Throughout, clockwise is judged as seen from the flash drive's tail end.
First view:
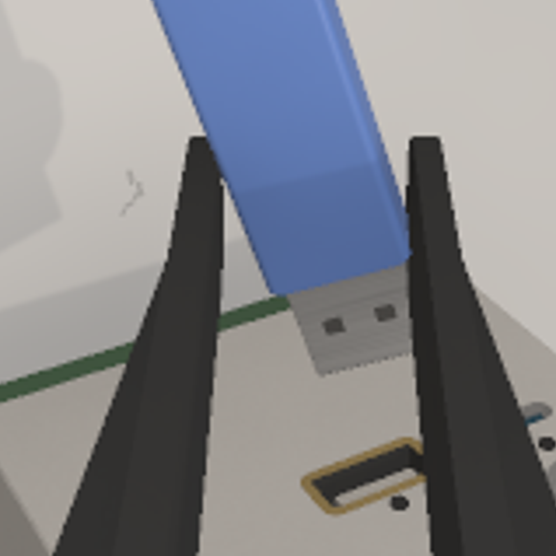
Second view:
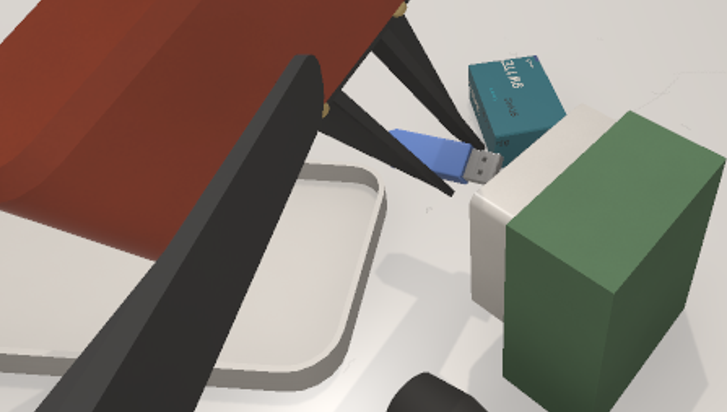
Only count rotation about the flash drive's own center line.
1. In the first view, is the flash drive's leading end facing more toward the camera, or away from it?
away
